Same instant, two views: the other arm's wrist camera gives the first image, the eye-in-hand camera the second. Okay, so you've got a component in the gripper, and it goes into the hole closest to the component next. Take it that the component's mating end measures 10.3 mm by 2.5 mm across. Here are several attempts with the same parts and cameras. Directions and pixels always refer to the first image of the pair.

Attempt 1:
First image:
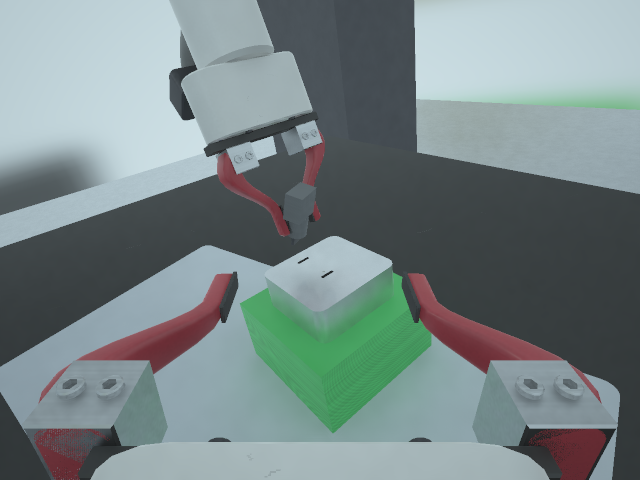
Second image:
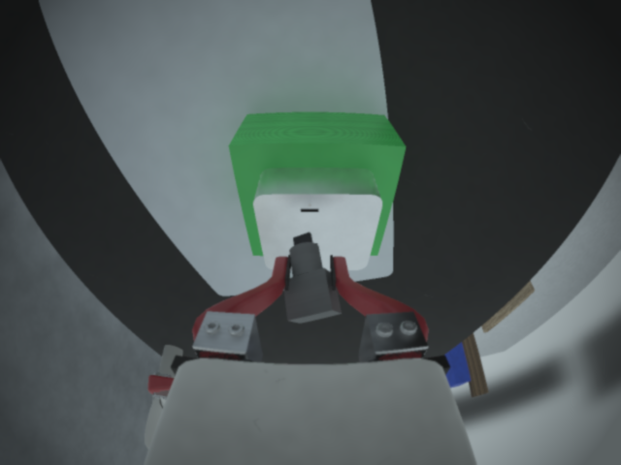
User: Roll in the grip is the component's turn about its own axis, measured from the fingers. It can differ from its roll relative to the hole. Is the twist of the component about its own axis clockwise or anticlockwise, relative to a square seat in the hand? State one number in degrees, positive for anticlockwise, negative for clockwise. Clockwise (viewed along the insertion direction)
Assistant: 24

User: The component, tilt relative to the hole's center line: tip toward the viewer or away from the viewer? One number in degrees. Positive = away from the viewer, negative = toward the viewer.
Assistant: 9
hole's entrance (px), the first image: (303, 260)
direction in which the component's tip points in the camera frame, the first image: [-0.13, 0.81, 0.58]

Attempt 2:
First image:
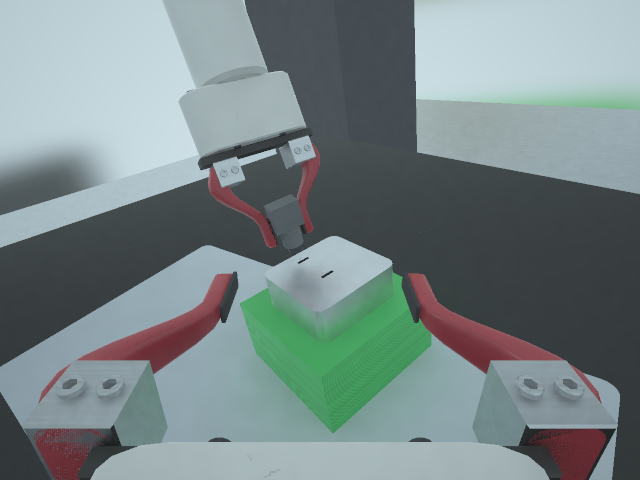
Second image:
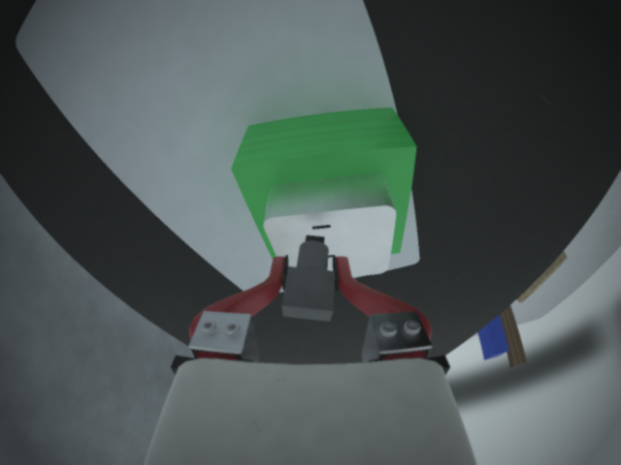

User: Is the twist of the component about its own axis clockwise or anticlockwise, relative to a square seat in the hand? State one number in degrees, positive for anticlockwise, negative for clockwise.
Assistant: -3

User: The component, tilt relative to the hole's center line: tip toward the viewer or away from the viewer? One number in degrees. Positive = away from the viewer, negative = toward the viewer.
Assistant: 3
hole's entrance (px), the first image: (303, 260)
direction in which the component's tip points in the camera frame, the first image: [0.22, 0.82, 0.54]

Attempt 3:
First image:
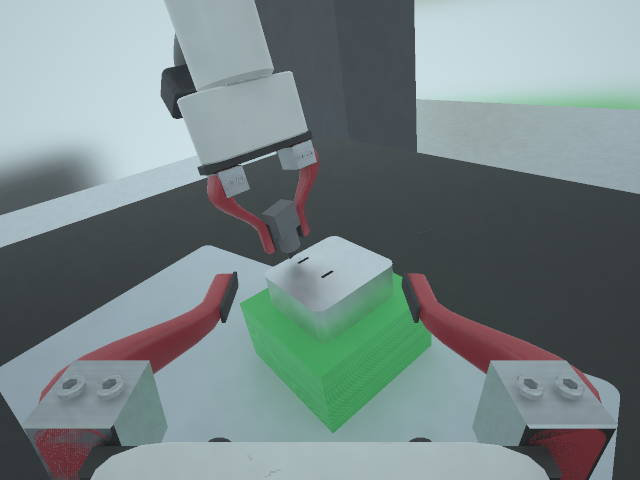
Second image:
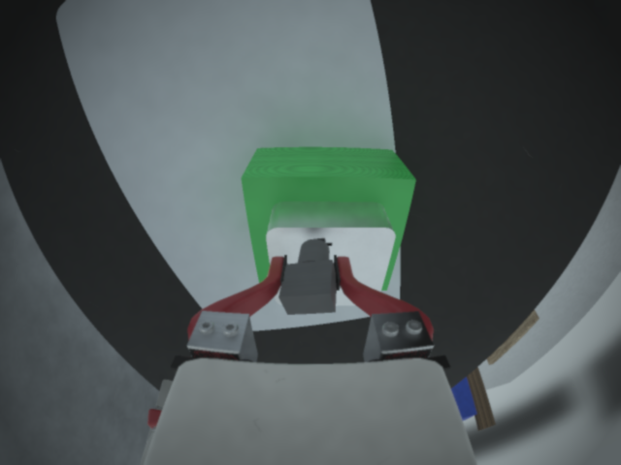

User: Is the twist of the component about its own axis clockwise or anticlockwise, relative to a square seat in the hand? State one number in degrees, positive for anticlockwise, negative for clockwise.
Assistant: 13

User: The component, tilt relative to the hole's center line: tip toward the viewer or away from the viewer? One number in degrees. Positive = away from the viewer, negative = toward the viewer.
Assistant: 3
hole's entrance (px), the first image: (303, 260)
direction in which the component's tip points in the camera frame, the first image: [0.22, 0.81, 0.54]
